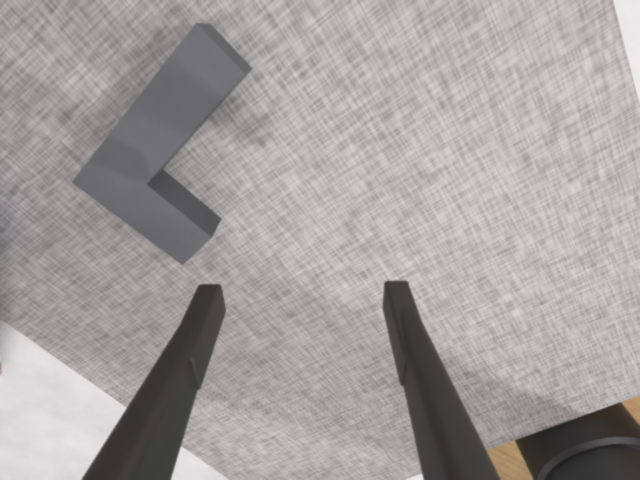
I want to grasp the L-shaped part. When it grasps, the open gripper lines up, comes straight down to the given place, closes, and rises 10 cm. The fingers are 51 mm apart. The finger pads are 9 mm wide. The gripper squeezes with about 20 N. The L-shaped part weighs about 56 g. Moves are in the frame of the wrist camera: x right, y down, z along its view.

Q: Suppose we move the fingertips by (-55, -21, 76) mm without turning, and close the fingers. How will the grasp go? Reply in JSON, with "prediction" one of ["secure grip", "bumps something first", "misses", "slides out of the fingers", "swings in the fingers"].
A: {"prediction": "slides out of the fingers"}
